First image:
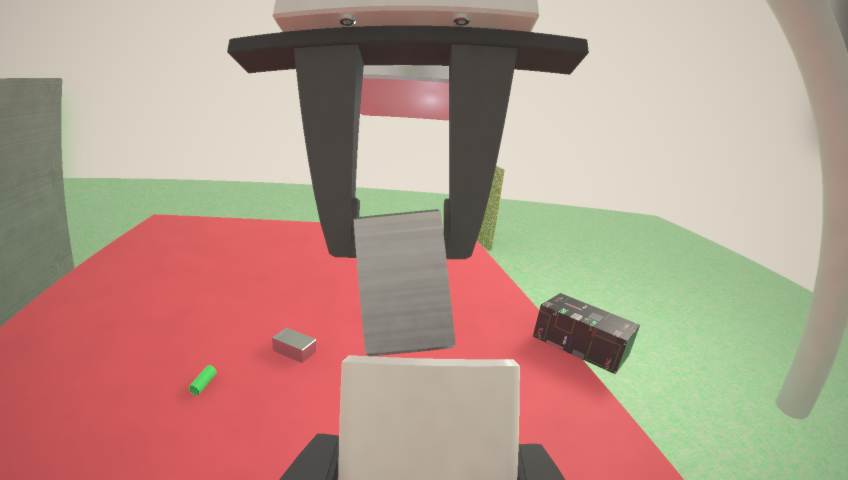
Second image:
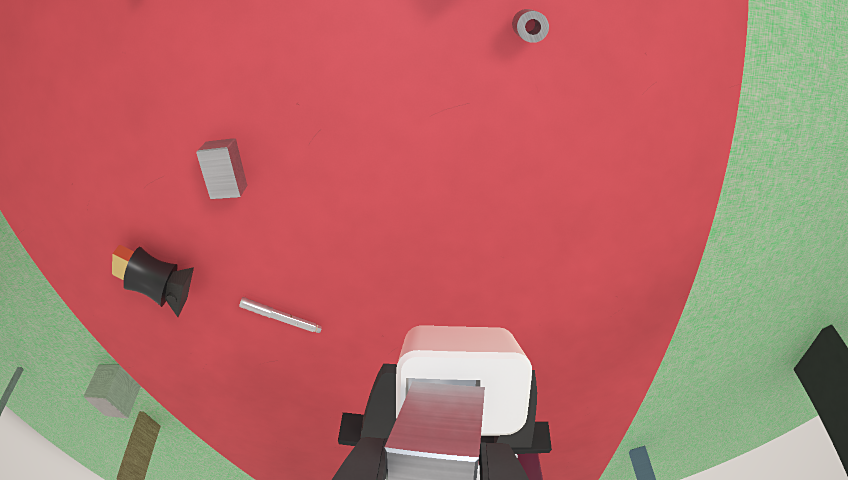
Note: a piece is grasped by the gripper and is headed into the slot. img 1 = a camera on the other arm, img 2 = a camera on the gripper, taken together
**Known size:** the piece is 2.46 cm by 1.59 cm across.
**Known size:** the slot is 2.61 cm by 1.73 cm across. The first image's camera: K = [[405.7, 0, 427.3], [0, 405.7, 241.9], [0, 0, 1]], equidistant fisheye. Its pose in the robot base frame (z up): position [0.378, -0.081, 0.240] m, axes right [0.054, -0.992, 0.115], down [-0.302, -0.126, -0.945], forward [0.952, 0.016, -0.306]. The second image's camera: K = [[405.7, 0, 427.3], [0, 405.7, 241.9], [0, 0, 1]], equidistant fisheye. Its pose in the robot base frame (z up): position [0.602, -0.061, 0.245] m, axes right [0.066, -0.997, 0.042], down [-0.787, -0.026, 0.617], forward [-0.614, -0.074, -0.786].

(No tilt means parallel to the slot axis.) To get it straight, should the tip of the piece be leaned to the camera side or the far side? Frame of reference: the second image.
Lean it 6.9° to the far side.
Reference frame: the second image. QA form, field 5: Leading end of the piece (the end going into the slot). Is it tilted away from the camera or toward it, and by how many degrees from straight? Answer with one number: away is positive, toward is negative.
-6.9°
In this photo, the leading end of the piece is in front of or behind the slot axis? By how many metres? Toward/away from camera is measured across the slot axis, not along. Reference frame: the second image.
In front, 0.0007 m
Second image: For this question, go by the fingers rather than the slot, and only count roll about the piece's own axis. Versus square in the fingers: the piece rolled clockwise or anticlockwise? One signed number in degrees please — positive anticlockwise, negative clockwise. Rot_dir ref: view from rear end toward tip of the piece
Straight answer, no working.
0.9
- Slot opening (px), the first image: (404, 358)
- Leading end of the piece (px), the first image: (411, 350)
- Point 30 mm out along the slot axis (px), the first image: (408, 258)
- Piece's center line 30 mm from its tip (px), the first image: (400, 248)
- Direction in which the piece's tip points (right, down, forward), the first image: [0.11, 0.98, -0.17]
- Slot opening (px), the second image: (442, 401)
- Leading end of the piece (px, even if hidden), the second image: (447, 402)
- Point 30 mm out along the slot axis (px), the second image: (442, 444)
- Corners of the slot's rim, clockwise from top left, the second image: (405, 377), (480, 380), (477, 423), (405, 421)
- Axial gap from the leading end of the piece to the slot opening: 0.0025 m
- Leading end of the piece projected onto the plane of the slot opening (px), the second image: (447, 399)
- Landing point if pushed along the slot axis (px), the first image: (411, 359)
